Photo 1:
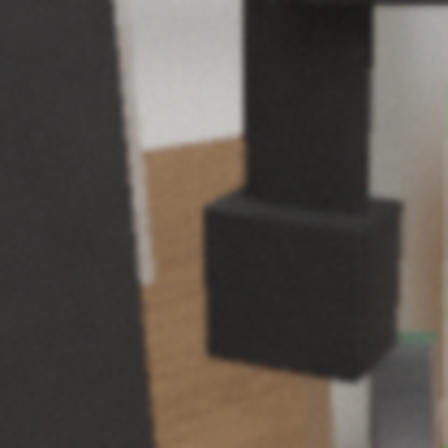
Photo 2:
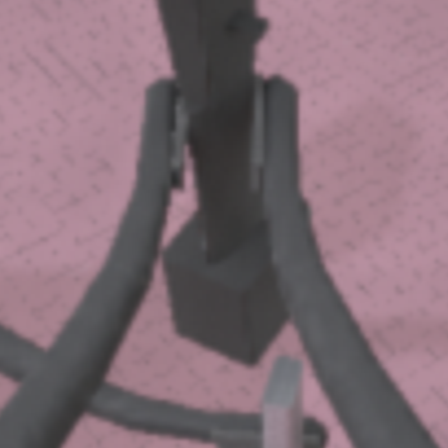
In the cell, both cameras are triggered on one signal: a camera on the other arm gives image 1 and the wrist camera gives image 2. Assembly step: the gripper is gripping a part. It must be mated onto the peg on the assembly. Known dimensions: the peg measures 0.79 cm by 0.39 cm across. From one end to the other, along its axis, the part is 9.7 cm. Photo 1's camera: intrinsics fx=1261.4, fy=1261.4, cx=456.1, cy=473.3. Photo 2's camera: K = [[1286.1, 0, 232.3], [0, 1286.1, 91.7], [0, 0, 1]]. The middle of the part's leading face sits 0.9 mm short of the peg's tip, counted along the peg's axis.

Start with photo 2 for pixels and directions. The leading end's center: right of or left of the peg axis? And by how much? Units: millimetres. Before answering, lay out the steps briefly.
Leading end at (245, 307), peg at (283, 381)
Gap along the axis ≈ 0.9 mm
Pushed straight on, it lands at (245, 311)
Its miss has a component of 36.6 px left
Scale that way ≈ 7.84 px/mm
Offset = 36.6 / 7.84 = 4.7 mm
Answer: 4.7 mm left
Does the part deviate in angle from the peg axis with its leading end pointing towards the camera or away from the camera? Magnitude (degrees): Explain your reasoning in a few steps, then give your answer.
Leading end at (245, 307)
30 mm back along its center line: (226, 142)
If it were straight, that would be at (241, 132)
The difference has a component of 8.7 px towards the camera
At about 5.64 px/mm, that's 8.7 / 5.64 = 1.5 mm
Its tail end leans asin(1.5 / 30) = 3° that way, so its leading end points away from the camera
Answer: 3° away
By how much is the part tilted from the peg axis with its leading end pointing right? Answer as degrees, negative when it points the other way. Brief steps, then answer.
Leading end at (245, 307)
30 mm back along its center line: (226, 142)
If it were straight, that would be at (241, 132)
The difference has a component of 15.1 px left
At about 8.64 px/mm, that's 15.1 / 8.64 = 1.7 mm
Its tail end leans asin(1.7 / 30) = 3° that way, so its leading end points right
Answer: 3
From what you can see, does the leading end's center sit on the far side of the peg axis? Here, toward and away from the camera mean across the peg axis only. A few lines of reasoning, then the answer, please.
Photo 2: leading end at (245, 307), peg at (283, 381)
Photo 1: leading end at (303, 351), peg at (403, 336)
Let g be the gap along the axis, d the offset away from photo 2's camera, and s the offset to the right in photo 2
s ≈ -4.7 mm
In photo 2 it looks 9.4 mm out along the axis: 0.62 g + 0.78 d + 0.02 s = 9.4
In photo 1 it looks -1.4 mm out along the axis: 0.95 g - 0.07 d + 0.31 s = -1.4
Solving: g = 0.9 mm, d = 11.5 mm
Answer: Yes
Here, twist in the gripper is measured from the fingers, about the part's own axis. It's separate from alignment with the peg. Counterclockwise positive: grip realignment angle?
+31°
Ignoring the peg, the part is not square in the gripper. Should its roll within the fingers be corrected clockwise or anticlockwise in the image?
Anticlockwise
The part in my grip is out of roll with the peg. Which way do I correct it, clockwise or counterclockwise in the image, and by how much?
Counterclockwise, by 16°.
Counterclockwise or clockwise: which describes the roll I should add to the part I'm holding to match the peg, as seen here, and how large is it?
Counterclockwise, 16°.
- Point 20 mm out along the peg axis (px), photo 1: (399, 147)
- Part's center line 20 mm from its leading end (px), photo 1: (305, 154)
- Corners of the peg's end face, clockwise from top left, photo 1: (367, 330), (440, 330), (439, 342), (365, 342)
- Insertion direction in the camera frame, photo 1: [0.00, 0.91, 0.42]
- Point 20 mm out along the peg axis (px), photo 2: (283, 269)
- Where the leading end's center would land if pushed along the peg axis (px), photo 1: (304, 359)
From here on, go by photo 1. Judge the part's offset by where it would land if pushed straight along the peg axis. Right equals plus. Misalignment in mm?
-10.4 mm
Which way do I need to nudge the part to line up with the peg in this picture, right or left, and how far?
Right, 10.4 mm
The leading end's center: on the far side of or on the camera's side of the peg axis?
Camera's side
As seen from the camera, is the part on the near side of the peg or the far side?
near
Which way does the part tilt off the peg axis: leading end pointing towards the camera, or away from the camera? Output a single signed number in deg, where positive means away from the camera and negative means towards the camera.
3
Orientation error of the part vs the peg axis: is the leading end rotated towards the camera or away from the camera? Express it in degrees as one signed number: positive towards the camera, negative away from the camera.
-3
